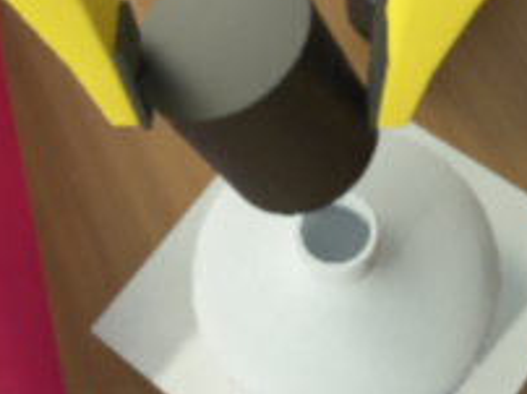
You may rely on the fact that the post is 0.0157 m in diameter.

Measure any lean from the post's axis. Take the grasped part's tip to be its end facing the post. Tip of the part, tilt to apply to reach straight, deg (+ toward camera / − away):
-8.9°
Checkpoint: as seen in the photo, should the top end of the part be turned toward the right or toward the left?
right
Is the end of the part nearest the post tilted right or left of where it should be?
right
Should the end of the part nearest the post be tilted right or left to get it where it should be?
left
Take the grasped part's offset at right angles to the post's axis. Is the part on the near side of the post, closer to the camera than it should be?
Yes
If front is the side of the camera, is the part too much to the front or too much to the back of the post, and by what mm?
Too much to the front, 6.8 mm.
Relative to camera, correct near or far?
Far
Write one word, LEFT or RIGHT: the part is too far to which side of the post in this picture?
LEFT
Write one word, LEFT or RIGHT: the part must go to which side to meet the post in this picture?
RIGHT
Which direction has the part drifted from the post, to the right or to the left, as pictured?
It has drifted to the left.
